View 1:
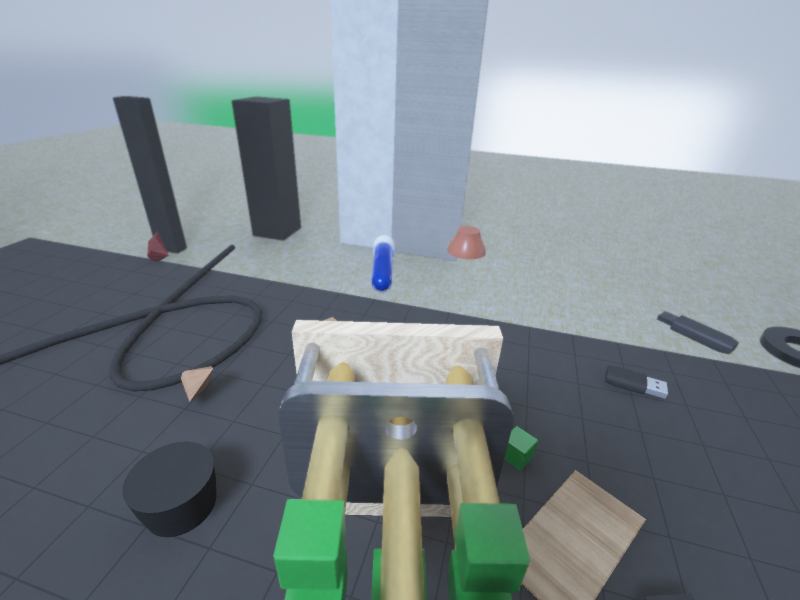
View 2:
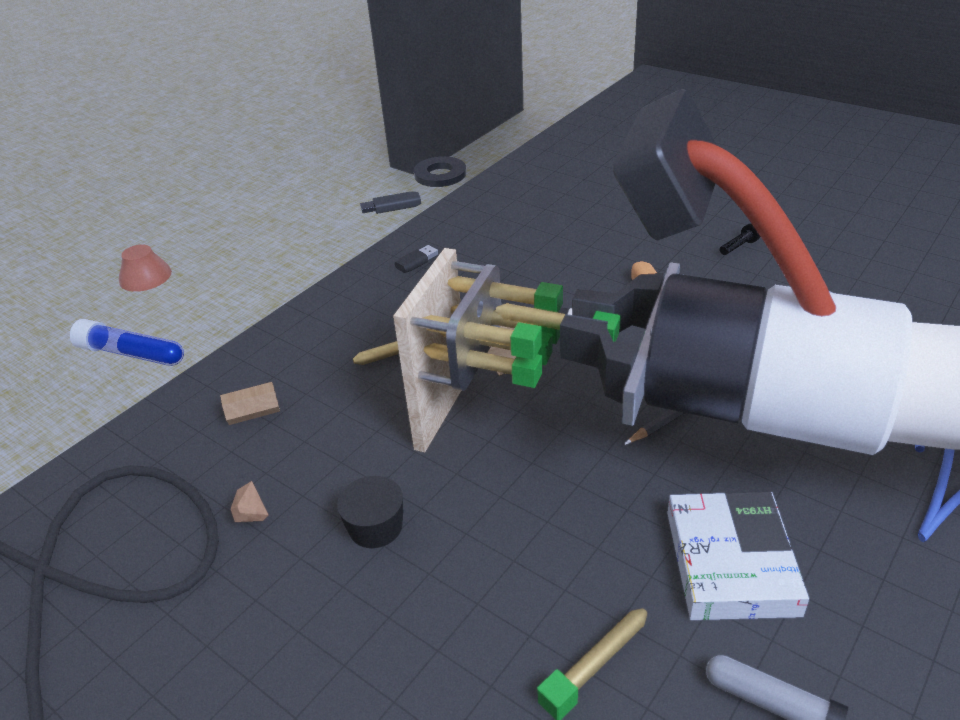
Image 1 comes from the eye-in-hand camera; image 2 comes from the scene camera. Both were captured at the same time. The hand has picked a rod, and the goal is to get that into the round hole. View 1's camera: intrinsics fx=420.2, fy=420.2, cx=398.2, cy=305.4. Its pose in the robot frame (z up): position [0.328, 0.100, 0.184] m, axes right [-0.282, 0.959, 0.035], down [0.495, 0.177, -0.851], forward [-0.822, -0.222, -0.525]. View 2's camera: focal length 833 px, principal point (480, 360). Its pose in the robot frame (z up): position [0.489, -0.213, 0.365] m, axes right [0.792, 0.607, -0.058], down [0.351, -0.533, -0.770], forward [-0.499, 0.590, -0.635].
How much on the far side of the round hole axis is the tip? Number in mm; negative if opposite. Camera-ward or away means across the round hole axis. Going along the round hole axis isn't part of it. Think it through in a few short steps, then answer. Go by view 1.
View 1: tip at (401, 452), round hole at (400, 428)
View 2: tip at (496, 309), round hole at (480, 309)
Let g be the gap along the axis, d the offset away from view 1's camera, and s the offset to the right in view 1
s ≈ 0.2 mm
In view 1 it looks 6.4 mm out along the axis: 0.74 g + 0.67 d = 6.4
In view 2 it looks -1.3 mm across the axis (down is positive): 0.76 d - 0.65 s = -1.3
Solving: g = 10.0 mm, d = -1.5 mm
Answer: -1.5
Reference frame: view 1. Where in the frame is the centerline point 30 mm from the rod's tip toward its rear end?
(402, 569)
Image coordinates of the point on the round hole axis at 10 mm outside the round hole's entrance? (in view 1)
(400, 456)
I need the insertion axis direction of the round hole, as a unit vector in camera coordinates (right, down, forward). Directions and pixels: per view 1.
[0.00, -0.52, 0.85]
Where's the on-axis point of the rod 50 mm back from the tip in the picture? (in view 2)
(583, 325)
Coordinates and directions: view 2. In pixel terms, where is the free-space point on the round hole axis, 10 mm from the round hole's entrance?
(496, 312)
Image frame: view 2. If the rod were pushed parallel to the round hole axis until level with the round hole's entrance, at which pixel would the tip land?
(479, 306)
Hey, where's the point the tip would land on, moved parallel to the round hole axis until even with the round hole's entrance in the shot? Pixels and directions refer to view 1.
(401, 424)
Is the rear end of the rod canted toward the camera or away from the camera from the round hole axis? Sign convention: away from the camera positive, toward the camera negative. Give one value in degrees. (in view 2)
0
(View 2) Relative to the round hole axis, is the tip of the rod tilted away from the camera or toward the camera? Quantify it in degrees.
0°
